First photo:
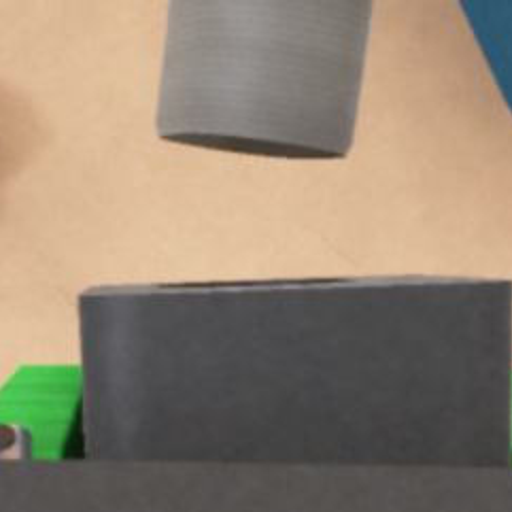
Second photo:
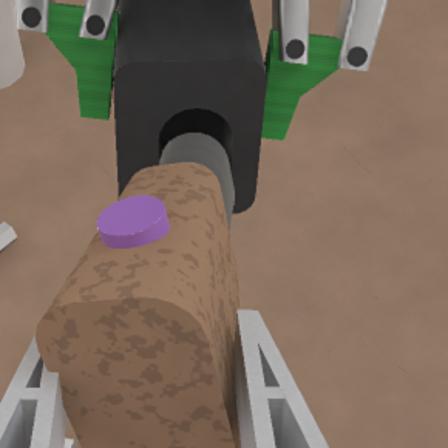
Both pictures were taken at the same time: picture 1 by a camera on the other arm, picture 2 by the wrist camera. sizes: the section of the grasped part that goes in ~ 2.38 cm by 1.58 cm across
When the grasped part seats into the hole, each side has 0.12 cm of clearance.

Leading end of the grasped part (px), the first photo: (248, 147)
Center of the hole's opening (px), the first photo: (253, 282)
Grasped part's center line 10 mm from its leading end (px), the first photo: (264, 33)
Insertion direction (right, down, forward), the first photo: [0.03, 0.98, 0.20]
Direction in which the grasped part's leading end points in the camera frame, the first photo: [-0.13, 0.97, 0.22]
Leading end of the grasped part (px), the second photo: (198, 176)
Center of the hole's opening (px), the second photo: (195, 157)
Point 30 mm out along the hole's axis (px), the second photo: (200, 230)
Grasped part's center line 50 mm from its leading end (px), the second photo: (167, 315)
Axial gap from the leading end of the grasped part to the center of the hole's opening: 12.4 mm
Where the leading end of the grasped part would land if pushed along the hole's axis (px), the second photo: (196, 148)
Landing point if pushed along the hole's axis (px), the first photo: (252, 283)
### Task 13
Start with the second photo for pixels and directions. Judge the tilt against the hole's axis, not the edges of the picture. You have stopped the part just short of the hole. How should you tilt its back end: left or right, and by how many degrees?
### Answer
Right, 9.1°
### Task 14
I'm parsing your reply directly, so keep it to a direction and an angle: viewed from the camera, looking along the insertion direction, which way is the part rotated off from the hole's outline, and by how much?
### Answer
counterclockwise 13.2°
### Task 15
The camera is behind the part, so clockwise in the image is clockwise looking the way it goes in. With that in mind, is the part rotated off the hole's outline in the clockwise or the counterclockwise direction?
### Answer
It's rotated off in the counterclockwise direction.
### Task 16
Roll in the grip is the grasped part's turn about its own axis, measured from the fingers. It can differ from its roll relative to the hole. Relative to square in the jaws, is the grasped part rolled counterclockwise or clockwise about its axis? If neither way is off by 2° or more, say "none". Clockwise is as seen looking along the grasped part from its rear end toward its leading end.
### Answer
Counterclockwise
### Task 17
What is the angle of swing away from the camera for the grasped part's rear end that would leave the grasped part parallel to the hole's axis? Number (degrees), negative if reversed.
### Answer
+2.6
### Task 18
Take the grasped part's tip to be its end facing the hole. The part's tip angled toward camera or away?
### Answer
away
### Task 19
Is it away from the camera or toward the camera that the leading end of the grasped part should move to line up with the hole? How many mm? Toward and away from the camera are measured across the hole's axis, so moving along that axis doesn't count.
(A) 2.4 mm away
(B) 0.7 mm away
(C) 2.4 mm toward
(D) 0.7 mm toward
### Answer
A
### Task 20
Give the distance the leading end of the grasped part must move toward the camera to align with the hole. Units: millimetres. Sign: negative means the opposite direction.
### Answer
-2.4
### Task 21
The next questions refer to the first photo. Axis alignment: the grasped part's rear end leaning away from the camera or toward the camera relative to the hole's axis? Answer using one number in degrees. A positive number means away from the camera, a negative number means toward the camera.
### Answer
-0.8
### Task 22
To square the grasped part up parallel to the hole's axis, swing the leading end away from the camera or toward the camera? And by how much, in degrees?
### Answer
Toward, 0.8°
